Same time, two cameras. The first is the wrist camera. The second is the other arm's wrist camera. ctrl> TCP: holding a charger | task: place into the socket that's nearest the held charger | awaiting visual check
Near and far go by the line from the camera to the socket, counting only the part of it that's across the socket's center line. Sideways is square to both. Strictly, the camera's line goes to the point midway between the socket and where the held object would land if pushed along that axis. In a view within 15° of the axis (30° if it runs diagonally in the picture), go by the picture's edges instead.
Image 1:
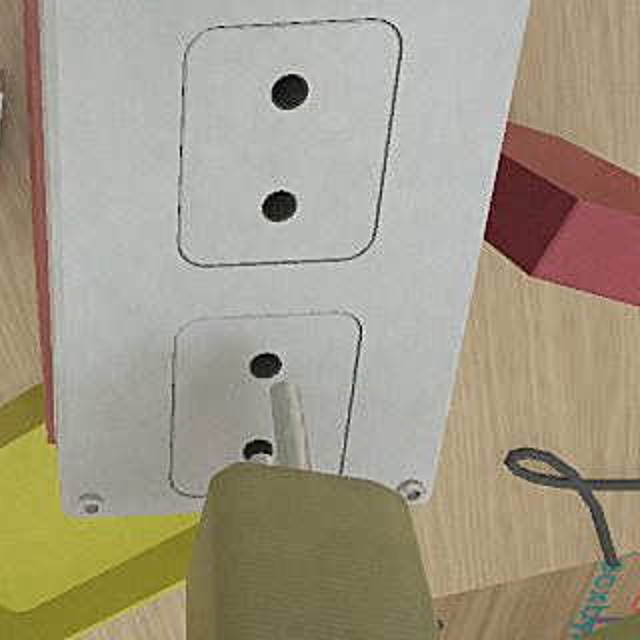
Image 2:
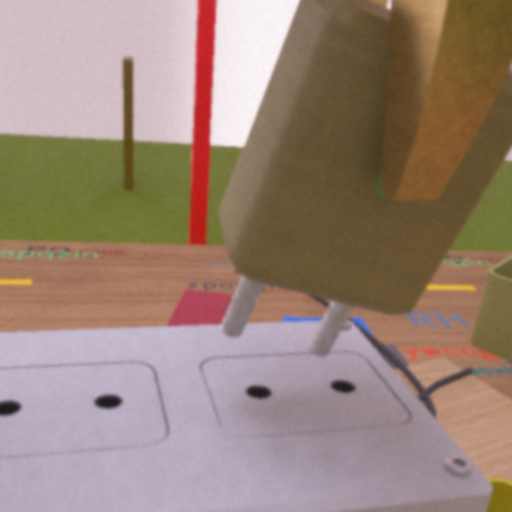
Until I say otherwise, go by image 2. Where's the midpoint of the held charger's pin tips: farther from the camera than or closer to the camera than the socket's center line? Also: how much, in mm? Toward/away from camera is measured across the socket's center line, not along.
5 mm closer

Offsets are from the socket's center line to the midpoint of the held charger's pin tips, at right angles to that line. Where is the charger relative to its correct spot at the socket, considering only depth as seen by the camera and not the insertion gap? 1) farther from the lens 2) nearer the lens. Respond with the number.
2

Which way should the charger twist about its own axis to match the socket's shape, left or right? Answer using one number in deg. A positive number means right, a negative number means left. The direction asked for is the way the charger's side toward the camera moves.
3

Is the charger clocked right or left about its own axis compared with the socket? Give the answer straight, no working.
left

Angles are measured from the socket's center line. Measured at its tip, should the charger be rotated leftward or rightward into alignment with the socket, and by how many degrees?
Rightward, 17°

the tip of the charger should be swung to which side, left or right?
right

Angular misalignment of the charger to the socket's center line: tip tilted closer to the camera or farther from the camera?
farther

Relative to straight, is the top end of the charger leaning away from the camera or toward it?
It leans 6 degrees toward the camera.
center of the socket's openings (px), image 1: (261, 409)
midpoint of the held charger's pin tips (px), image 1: (272, 425)
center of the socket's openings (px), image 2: (301, 389)
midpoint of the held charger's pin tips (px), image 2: (274, 342)
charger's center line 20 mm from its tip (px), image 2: (315, 258)
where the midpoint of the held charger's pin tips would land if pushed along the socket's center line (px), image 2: (269, 398)
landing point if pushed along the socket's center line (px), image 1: (248, 373)

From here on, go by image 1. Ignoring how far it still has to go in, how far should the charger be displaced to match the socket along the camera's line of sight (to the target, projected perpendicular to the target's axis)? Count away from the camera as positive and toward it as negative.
+8 mm

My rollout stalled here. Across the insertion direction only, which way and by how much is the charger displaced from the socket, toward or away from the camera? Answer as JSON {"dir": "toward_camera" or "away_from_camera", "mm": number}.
{"dir": "toward_camera", "mm": 8}
